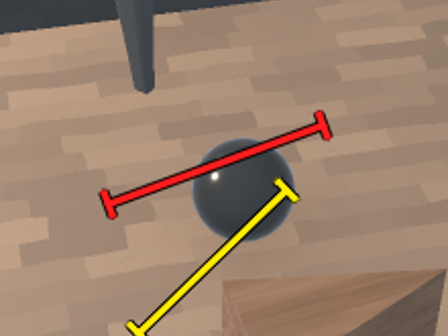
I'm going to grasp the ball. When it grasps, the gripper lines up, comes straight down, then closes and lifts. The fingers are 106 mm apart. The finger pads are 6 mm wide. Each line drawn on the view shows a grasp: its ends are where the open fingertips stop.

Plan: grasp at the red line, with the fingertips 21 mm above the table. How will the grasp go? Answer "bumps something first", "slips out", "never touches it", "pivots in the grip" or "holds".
slips out
